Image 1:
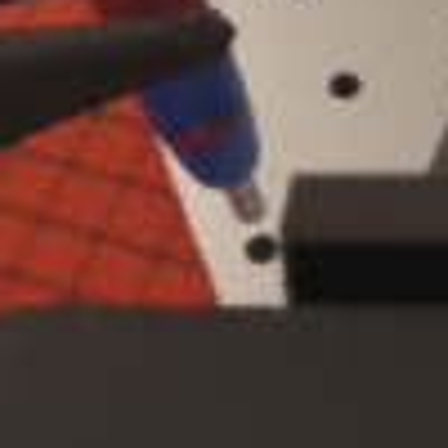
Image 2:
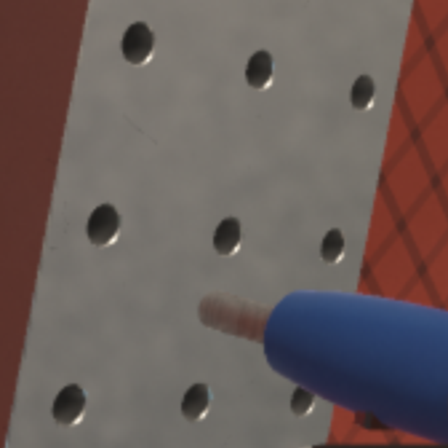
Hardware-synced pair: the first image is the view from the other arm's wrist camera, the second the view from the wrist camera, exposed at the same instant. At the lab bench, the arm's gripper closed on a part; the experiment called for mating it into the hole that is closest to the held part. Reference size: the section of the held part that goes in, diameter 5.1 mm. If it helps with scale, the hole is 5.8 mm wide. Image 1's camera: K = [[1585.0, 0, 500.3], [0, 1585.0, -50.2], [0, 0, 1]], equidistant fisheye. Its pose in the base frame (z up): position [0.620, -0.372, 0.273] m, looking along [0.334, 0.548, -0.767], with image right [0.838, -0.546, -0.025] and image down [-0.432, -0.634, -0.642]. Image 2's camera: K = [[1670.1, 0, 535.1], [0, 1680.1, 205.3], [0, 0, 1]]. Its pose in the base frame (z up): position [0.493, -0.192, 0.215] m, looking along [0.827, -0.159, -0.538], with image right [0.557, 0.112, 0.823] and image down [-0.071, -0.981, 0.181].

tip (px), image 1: [251, 211]
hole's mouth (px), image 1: [261, 248]
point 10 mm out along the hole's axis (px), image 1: [252, 218]
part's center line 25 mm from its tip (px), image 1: [208, 125]
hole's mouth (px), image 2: [104, 225]
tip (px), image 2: [212, 308]
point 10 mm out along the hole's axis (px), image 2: [154, 239]
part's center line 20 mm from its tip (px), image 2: [317, 339]
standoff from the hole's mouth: 23.0 mm
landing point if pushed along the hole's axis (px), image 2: [93, 273]
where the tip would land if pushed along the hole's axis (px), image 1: [273, 281]
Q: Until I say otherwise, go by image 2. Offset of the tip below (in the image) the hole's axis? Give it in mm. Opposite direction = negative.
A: +6.7
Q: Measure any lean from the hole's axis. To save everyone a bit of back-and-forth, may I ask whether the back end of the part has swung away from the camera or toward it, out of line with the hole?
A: Toward
